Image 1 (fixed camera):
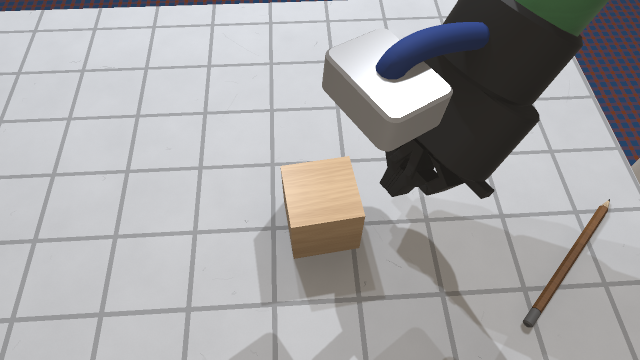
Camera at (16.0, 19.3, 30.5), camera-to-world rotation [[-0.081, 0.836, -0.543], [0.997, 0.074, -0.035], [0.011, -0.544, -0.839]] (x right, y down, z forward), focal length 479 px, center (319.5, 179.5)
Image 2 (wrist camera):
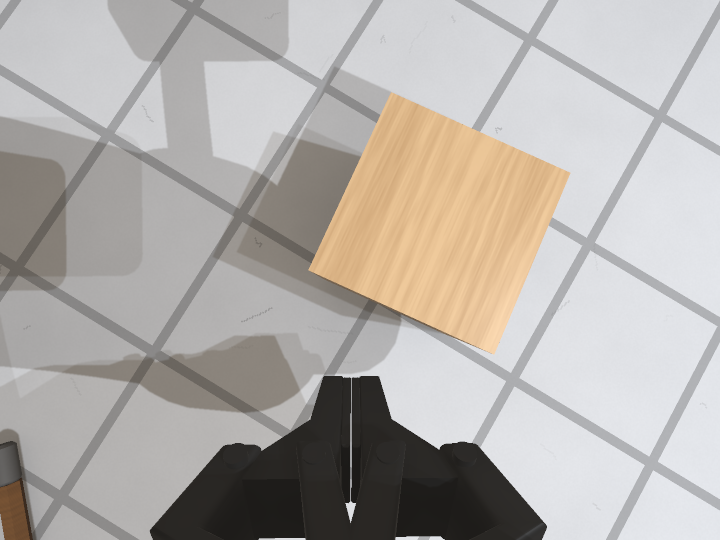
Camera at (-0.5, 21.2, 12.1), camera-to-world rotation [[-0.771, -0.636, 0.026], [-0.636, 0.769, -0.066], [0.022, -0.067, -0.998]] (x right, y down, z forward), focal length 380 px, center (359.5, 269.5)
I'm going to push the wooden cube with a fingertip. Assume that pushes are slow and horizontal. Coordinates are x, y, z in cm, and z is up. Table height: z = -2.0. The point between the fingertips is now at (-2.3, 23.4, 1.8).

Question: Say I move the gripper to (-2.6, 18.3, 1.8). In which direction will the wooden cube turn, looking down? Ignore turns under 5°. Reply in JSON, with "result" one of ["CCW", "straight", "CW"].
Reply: {"result": "CCW"}

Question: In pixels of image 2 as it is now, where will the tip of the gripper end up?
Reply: (478, 264)

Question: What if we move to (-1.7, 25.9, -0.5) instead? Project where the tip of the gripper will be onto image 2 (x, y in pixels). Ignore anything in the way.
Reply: (288, 433)

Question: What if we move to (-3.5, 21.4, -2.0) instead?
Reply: (411, 351)

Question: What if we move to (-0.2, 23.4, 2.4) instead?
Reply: (287, 358)

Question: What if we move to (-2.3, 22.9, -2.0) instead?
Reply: (360, 363)

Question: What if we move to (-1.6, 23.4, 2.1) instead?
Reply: (332, 391)

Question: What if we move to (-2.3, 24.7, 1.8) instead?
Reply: (320, 442)
